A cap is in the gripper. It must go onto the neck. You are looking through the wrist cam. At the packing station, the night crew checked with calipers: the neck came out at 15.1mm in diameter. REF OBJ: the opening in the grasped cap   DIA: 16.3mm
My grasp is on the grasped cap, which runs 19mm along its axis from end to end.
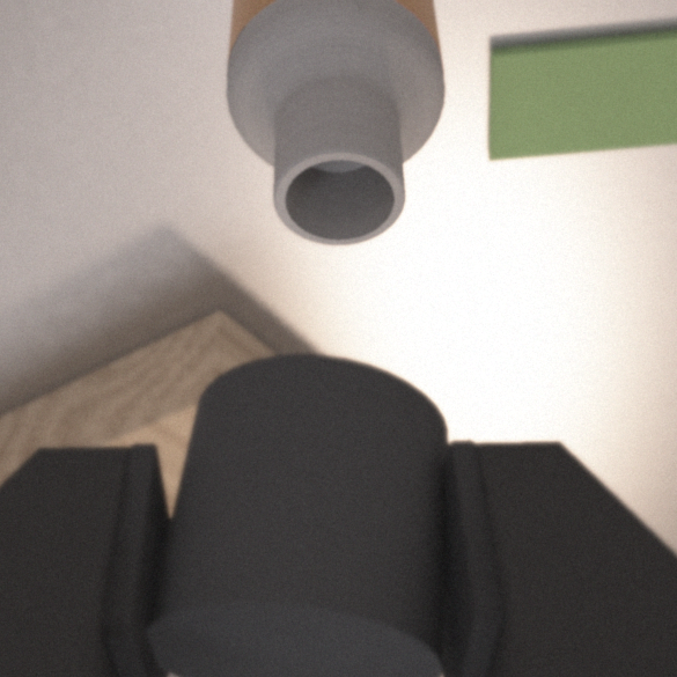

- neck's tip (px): (339, 201)
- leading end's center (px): (323, 428)
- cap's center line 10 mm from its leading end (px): (308, 539)
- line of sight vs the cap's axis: 57.6 degrees
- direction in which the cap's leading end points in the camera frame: [0.07, -0.79, 0.61]
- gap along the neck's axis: 35 mm
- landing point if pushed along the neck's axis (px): (319, 144)
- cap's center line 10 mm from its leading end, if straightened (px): (324, 539)
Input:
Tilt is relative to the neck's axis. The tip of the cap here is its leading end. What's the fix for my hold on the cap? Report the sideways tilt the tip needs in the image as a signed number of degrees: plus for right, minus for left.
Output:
-6.9°
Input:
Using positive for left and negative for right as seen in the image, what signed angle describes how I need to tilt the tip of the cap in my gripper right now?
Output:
6.9°
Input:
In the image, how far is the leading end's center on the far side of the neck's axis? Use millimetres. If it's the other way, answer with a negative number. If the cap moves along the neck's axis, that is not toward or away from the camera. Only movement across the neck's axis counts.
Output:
-8
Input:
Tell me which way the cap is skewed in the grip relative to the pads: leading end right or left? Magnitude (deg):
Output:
7.2 degrees right
